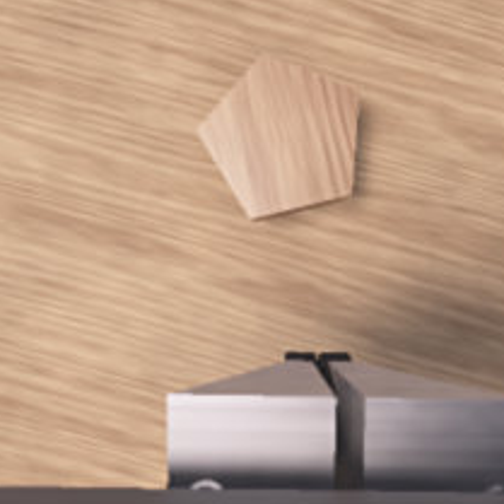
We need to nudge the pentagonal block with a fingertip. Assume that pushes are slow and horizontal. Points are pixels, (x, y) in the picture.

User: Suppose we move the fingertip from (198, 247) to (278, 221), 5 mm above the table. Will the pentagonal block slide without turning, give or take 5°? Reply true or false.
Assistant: false

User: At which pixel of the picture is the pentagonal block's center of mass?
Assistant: (284, 144)

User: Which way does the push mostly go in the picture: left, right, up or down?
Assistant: right
